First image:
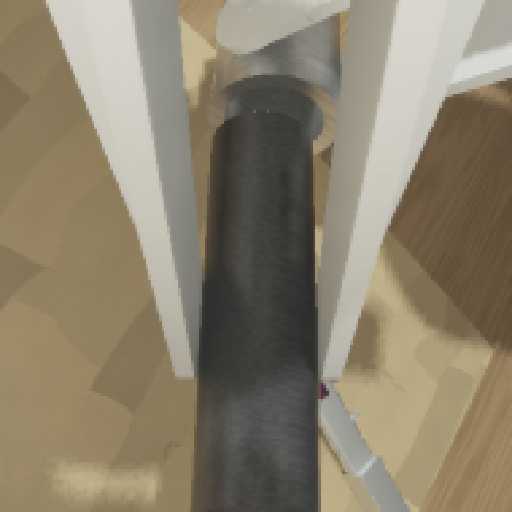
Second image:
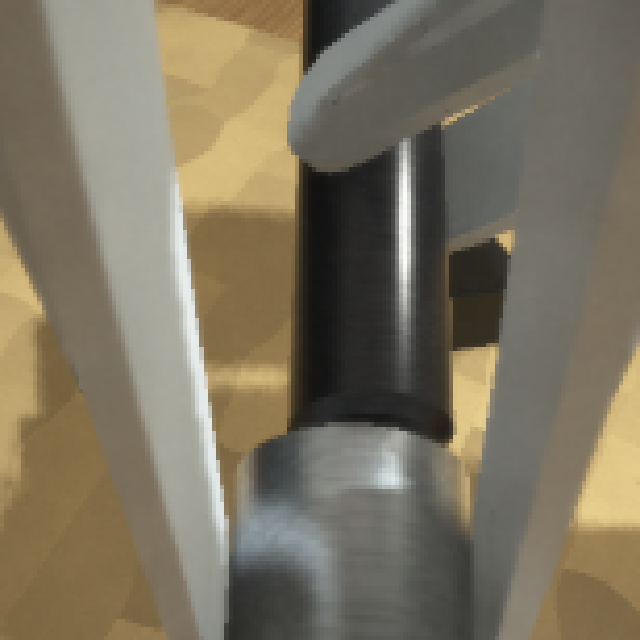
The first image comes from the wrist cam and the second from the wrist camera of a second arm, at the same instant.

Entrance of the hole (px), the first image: (274, 121)
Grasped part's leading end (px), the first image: (262, 138)
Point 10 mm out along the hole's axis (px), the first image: (272, 157)
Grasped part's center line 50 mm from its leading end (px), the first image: (258, 358)
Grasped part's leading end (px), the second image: (371, 446)
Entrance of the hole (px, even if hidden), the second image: (351, 484)
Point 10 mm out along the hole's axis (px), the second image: (353, 412)
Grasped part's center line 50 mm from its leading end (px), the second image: (370, 138)
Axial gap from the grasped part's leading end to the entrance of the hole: 5.9 mm
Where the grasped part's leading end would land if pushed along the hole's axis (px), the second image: (370, 489)
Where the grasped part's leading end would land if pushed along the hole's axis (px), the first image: (263, 117)
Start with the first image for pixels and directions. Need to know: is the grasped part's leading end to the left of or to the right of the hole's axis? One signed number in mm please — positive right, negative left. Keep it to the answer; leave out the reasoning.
-2.4
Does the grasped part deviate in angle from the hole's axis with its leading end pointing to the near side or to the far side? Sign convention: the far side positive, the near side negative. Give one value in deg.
1
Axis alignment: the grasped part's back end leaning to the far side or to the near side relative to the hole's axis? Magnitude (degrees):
Near side, 1°
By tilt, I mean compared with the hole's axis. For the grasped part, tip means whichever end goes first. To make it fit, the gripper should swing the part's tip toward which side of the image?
Right
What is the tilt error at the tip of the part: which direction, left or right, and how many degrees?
Left, 2°
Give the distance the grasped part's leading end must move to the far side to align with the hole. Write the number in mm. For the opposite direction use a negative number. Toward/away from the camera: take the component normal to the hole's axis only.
0.9
